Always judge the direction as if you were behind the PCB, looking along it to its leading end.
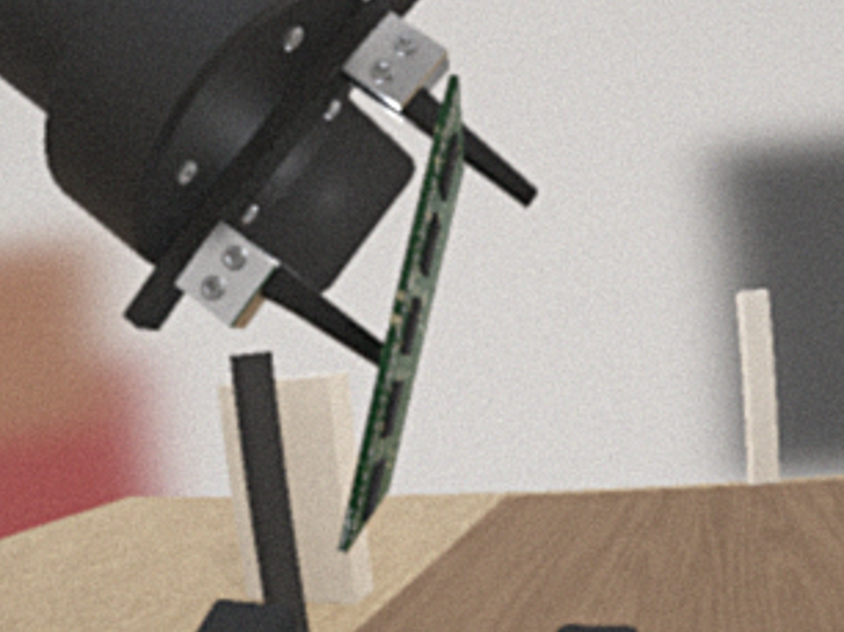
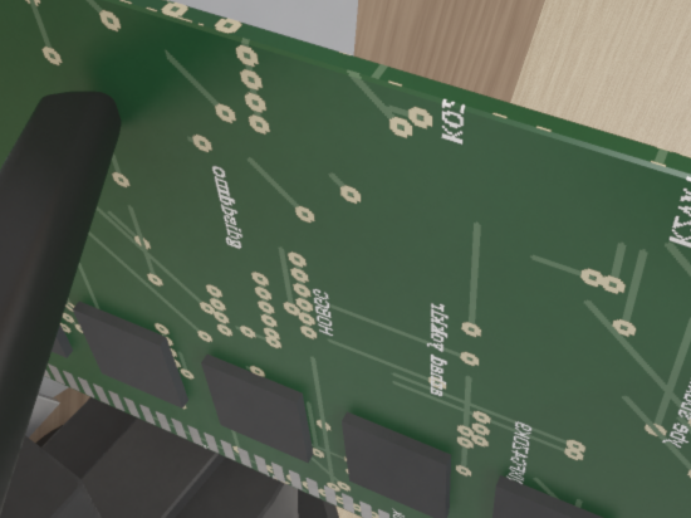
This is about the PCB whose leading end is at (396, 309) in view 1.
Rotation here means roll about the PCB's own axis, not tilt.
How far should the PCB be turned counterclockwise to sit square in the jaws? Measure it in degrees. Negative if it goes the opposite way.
25

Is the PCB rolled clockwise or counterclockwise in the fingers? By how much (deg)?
Clockwise, 25 deg

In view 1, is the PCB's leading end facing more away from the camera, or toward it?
Toward

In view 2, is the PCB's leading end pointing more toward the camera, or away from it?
Away
